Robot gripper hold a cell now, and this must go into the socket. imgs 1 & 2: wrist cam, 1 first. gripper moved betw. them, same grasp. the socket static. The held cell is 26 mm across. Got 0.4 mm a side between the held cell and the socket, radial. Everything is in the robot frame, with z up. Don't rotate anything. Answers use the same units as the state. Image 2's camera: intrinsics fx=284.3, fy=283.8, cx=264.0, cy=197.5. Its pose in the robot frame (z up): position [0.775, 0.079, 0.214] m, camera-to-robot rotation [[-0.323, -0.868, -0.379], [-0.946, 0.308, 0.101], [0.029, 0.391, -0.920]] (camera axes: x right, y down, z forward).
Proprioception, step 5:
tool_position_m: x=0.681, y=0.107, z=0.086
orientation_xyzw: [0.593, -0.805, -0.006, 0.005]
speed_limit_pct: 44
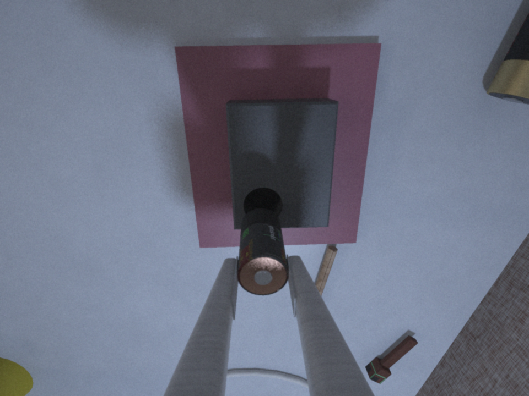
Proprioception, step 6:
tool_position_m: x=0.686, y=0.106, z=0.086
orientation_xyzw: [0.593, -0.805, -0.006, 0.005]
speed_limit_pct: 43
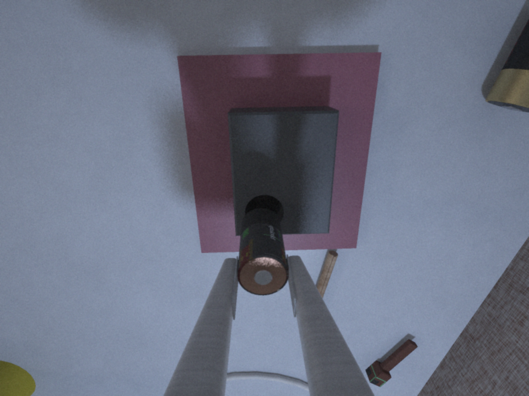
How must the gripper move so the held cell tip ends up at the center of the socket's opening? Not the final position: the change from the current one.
x=0.003, y=-0.004, z=-0.010
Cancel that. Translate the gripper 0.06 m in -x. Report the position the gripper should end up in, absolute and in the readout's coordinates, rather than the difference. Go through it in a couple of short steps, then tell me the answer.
Now at x=0.686, y=0.106, z=0.086
Move by x=-0.060, y=0.000, z=0.000
x: 0.686 - 0.060 = 0.626
y: 0.106 + 0.000 = 0.106
z: 0.086 + 0.000 = 0.086
Final answer: x=0.626, y=0.106, z=0.086
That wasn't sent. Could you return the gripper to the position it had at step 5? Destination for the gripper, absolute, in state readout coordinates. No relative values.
x=0.681, y=0.107, z=0.086
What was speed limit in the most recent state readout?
43%
